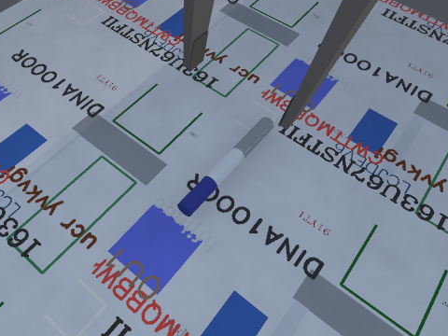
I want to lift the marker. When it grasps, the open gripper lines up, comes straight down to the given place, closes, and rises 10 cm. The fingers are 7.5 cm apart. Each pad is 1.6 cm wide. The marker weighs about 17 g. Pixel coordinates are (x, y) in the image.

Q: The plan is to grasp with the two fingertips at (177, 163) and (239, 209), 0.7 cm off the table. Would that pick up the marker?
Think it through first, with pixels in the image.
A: Way in: clear.
The fingers overlap it by 0.9 cm from their tips.
Width at the pads: 1.5 cm
Once gripped, the pads press on it head-on.
Weight: about 17 g
Center of mass: (228, 163), 3.2 cm horizontally from the middle of where it's gripped
The pads can hold that.
Answer: Yes.
